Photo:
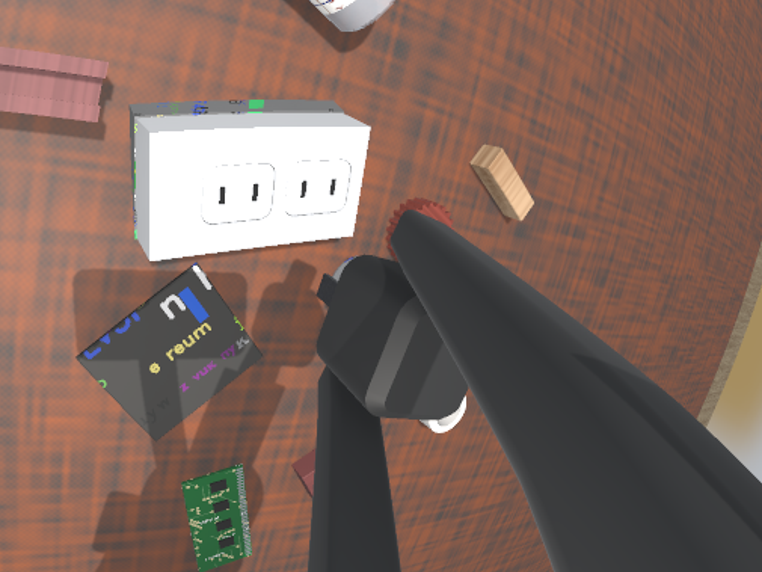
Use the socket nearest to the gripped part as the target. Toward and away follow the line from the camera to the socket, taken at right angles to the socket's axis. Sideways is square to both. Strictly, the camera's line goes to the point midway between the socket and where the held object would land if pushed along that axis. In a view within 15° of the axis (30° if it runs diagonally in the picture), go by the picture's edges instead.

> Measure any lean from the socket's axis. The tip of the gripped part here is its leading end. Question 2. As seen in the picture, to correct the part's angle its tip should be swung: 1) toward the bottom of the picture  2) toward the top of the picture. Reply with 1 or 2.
2
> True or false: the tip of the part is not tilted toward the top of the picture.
True
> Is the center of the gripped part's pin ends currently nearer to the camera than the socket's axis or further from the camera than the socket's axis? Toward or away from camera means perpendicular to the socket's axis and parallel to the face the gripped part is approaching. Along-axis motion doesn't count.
Further
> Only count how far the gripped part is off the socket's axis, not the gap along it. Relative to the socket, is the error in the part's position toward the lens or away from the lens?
Away from the lens
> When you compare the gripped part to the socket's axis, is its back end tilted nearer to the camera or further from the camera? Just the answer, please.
Nearer
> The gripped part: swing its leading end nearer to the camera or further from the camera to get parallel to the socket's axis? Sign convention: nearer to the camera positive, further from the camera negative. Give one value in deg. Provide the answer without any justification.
10
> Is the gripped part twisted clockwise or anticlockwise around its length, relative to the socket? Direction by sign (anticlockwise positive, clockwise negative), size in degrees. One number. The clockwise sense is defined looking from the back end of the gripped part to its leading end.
-17
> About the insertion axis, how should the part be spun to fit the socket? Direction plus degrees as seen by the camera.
CCW 17°
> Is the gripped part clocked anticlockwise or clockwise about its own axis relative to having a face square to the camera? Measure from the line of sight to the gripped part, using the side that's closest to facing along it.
Anticlockwise
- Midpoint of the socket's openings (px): (238, 193)
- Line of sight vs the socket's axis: 31°
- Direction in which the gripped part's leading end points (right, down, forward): [-0.36, -0.38, 0.85]
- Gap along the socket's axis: 0.069 m
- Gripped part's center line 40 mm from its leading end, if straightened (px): (434, 378)
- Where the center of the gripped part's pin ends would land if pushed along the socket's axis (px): (243, 195)
